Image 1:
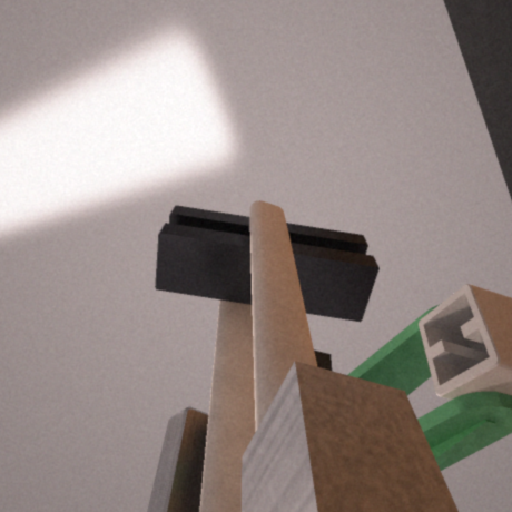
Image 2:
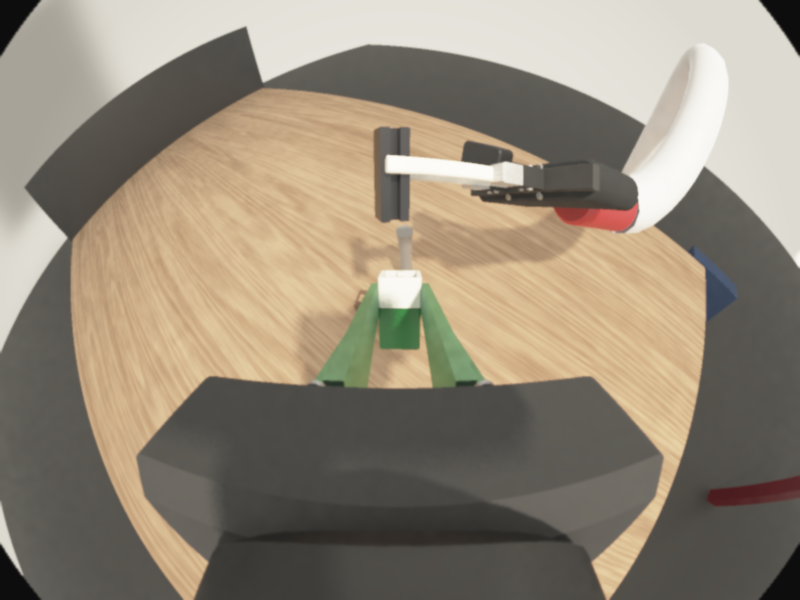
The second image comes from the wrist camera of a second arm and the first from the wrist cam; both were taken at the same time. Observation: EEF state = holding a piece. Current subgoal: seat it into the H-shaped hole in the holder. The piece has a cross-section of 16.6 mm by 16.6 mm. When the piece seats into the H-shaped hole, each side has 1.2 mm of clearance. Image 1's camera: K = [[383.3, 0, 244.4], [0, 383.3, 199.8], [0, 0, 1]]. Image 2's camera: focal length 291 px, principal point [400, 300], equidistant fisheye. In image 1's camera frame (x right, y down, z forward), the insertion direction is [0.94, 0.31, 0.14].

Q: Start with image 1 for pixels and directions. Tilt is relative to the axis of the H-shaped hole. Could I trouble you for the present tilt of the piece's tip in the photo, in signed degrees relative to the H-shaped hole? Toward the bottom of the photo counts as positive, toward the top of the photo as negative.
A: -8.0°
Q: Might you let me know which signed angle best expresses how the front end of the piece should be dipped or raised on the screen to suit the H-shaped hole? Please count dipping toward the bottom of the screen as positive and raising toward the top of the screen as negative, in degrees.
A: +8.0°
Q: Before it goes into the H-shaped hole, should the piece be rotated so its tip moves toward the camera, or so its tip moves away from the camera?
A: It should be rotated so its tip moves away from the camera.
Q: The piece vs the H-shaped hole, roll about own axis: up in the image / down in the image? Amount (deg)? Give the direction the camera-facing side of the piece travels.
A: 18.7° up
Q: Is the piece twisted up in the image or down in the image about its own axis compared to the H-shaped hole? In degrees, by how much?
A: 18.7° up
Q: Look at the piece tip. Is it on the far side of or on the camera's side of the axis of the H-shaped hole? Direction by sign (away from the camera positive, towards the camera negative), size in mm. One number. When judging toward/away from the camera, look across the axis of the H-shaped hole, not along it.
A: -2.3
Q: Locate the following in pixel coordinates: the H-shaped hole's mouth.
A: [452, 338]
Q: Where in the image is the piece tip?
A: [363, 276]
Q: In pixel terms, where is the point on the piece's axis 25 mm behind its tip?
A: [270, 262]
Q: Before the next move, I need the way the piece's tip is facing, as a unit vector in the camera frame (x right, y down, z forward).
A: [0.99, 0.16, 0.00]
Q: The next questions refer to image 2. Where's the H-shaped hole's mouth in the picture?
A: [400, 273]
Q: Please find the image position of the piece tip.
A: [391, 219]
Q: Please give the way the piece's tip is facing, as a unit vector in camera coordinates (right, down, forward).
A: [0.00, 0.88, 0.47]
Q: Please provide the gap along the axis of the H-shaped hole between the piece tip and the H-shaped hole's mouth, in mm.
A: 31.3
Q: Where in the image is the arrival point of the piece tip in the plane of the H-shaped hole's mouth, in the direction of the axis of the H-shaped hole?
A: [391, 271]
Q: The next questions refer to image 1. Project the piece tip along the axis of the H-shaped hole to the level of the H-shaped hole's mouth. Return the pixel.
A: [465, 308]
